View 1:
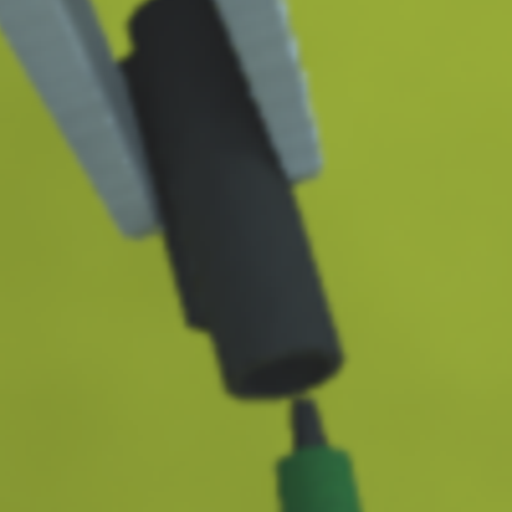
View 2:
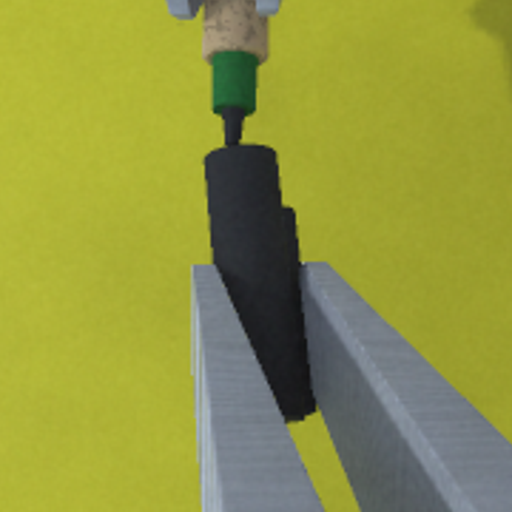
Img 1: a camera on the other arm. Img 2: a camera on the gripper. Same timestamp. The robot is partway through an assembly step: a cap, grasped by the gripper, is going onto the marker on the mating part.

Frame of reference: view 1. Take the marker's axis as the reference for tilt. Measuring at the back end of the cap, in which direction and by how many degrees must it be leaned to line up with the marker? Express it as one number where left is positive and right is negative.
-6°
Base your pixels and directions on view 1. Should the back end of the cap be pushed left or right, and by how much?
Right, 6°
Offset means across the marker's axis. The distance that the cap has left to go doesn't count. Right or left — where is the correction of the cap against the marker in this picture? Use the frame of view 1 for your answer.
Right
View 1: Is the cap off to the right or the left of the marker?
It's off to the left.
